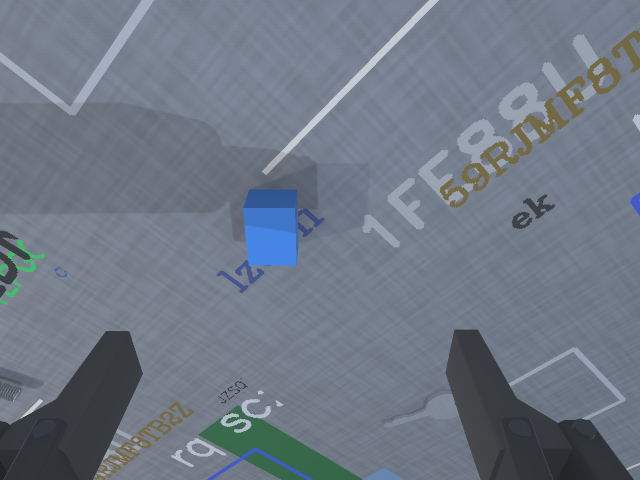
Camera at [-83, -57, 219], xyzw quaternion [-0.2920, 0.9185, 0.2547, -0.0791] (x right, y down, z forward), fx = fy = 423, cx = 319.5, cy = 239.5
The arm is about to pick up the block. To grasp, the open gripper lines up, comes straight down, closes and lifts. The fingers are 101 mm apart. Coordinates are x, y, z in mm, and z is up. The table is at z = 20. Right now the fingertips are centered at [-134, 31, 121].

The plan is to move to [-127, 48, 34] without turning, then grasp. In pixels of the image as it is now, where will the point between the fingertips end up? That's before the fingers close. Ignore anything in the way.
[272, 240]

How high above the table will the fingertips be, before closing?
14 mm

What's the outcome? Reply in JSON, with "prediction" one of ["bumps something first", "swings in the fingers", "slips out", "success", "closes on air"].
{"prediction": "success"}

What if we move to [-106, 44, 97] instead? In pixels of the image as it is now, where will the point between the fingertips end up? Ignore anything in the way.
[212, 293]

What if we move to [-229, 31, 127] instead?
[502, 468]

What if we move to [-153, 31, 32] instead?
[333, 240]

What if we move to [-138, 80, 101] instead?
[238, 390]

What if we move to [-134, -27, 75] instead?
[388, 163]

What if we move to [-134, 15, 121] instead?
[321, 322]

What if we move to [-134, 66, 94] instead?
[249, 353]

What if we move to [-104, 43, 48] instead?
[234, 223]
